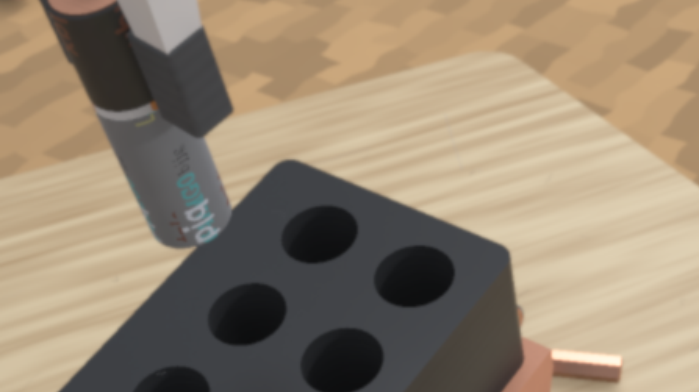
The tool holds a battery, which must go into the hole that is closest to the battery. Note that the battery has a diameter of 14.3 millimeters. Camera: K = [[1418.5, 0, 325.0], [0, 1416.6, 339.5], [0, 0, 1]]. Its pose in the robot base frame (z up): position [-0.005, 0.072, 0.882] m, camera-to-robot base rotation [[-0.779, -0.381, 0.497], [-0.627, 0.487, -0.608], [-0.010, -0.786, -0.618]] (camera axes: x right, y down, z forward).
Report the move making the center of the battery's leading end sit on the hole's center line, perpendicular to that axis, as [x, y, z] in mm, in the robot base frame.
[-1.0, -3.1, 0.9]
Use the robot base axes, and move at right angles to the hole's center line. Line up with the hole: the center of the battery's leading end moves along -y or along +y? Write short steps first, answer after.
Move right ≈ 3.2 mm, along [-0.57, -0.79, 0.24]
Move farther from the camera ≈ 1.0 mm, along [0.82, -0.54, 0.16]
y: 3.2 × -0.79 + 1.0 × -0.54 = -3.1 mm
Answer: -y
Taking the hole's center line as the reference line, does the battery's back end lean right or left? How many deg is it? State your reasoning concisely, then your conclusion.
Tip at [191, 218]
30 mm back along its center line: [135, 87]
If it were straight, that would be at [140, 86]
The difference has a component of 5.5 px left
At about 6.51 px/mm, that's 5.5 / 6.51 = 0.8 mm
Its back end leans asin(0.8 / 30) = 2° that way, so its tip points right
Answer: 2° left
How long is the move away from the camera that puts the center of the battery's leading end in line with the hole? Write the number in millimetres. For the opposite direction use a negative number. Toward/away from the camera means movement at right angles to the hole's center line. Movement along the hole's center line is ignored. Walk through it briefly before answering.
Tip at [191, 218], hole at [247, 313]
Gap along the axis ≈ 28.8 mm
Pushed straight in, it lands at [232, 323]
Its miss has a component of 4.1 px closer to the camera
Scale that way ≈ 4.01 px/mm
Offset = 4.1 / 4.01 = 1.0 mm
Answer: 1.0
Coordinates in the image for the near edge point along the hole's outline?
[258, 342]
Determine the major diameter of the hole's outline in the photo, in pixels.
81
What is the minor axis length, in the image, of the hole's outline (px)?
60
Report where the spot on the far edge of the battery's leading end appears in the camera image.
[181, 192]
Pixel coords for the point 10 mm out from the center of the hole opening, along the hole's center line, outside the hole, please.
[234, 279]
